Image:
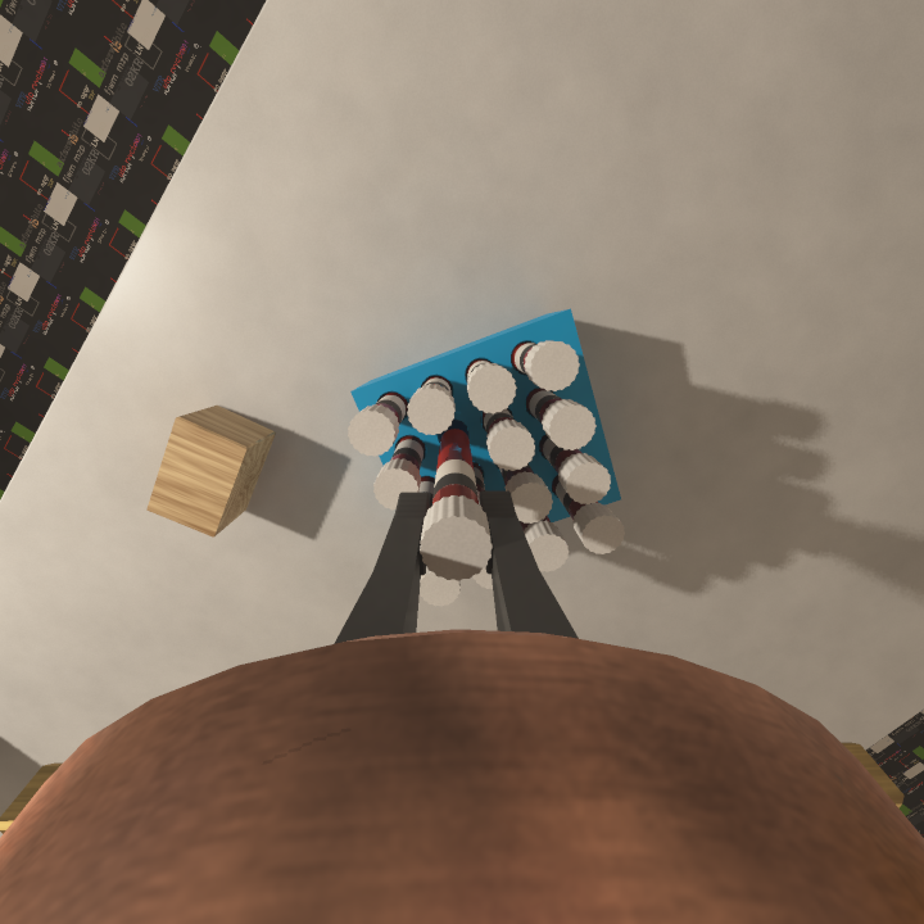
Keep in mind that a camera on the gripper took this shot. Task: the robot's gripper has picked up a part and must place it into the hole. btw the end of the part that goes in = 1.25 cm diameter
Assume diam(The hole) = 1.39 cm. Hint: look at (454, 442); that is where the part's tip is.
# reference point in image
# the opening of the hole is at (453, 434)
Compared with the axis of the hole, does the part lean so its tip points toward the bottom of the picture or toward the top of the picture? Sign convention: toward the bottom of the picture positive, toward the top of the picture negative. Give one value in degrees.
0
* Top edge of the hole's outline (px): (453, 420)
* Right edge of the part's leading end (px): (468, 442)
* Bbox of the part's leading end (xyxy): [441, 429, 468, 455]
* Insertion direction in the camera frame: [-0.02, -0.29, 0.96]
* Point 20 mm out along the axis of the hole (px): (453, 446)

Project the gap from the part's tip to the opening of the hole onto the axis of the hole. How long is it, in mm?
Hard to tell when looking along the axis: about 7 to 27 mm. A side view would help.
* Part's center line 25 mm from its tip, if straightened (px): (455, 459)
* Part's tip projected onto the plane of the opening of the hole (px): (454, 435)
